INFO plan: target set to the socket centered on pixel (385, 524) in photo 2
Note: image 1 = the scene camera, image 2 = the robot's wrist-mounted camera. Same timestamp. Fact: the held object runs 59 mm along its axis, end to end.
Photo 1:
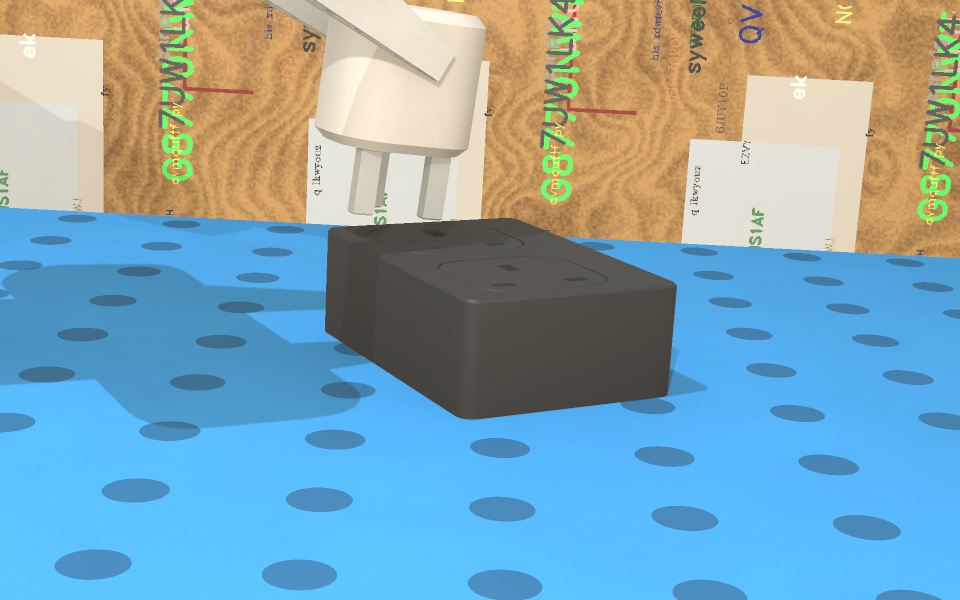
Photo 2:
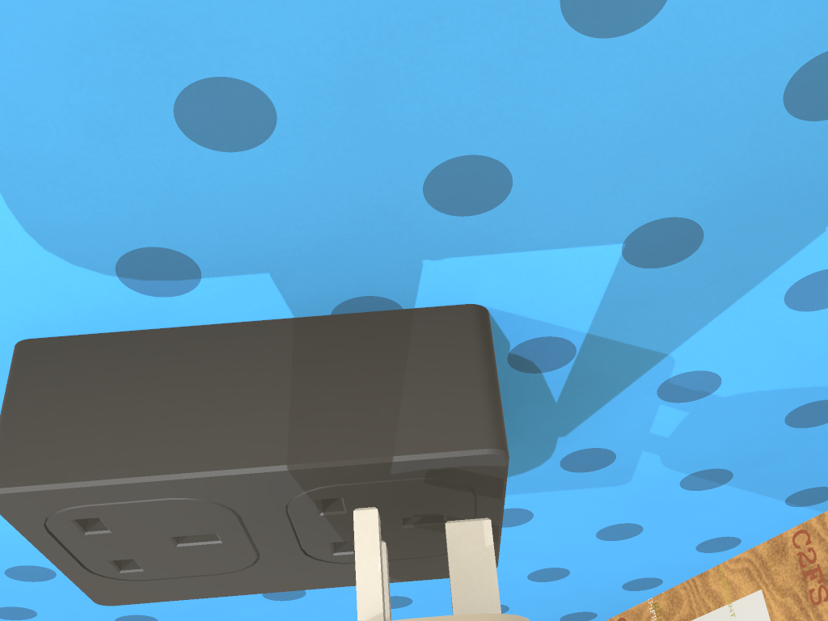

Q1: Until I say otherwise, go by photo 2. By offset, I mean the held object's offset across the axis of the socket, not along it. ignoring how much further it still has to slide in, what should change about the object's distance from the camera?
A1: make it farther
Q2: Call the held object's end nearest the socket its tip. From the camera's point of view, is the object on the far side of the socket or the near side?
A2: The near side
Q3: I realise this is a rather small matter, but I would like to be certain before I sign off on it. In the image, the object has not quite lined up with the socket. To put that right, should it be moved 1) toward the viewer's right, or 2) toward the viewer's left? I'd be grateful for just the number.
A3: 2
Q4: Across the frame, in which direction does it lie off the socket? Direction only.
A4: right
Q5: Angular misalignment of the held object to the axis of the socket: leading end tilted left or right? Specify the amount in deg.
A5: 0°
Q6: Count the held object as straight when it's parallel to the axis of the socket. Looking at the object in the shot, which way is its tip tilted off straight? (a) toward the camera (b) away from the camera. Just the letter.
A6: a
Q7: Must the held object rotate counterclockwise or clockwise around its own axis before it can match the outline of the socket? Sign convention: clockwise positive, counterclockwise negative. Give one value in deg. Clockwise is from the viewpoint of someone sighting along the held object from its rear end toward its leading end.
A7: 0
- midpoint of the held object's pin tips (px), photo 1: [381, 209]
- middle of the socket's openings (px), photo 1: [446, 238]
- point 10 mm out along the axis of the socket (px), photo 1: [447, 204]
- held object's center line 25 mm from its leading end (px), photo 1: [393, 124]
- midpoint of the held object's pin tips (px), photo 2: [425, 525]
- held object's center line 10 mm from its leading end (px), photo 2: [429, 582]
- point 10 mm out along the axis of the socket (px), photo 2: [388, 574]
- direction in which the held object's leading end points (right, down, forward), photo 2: [-0.07, -0.88, 0.47]
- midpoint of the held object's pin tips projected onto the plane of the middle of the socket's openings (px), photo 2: [422, 484]
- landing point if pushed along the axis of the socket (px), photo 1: [379, 236]
